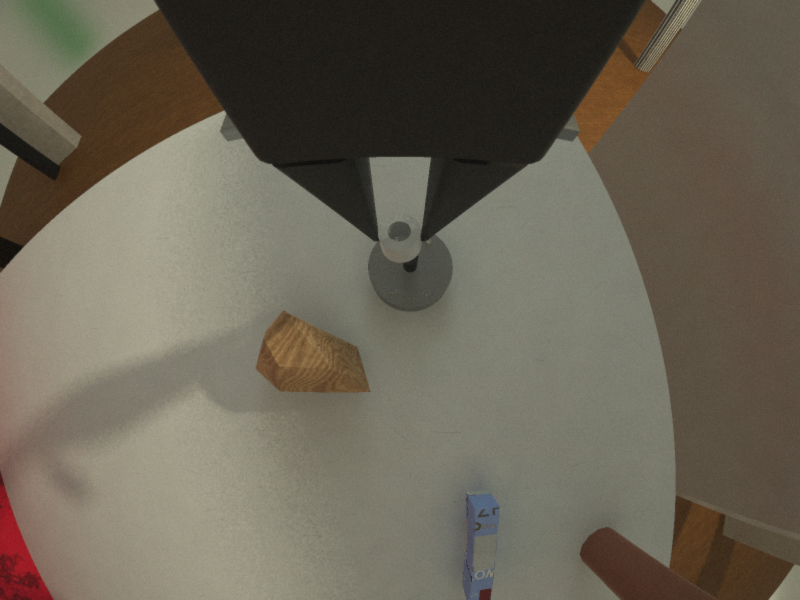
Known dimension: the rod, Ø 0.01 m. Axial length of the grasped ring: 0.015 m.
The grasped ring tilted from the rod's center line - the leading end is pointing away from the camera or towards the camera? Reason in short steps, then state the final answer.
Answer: If it were straight, the grasped ring would be seen about 21° from end-on
It's seen about 29° from end-on
Its top leans 29 - 21 = 8° away from the camera, so its leading end points towards the camera
Answer: Towards

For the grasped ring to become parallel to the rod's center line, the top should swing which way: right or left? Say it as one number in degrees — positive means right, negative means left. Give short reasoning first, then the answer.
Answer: Leading end at (401,244)
10 mm back along its center line: (400,236)
If it were straight, that would be at (401,238)
The difference has a component of 1.2 px left
At about 1.85 px/mm, that's 1.2 / 1.85 = 0.6 mm
Its top leans asin(0.6 / 10) = 3° that way, so its leading end points right
Answer: +3

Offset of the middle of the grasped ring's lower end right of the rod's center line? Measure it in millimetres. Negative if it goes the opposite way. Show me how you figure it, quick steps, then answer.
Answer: Leading end at (401,244), rod at (410,256)
Gap along the axis ≈ 20.7 mm
Pushed straight on, it lands at (401,256)
Its miss has a component of 9.0 px left
Scale that way ≈ 1.58 px/mm
Offset = 9.0 / 1.58 = 5.7 mm
Answer: -5.7
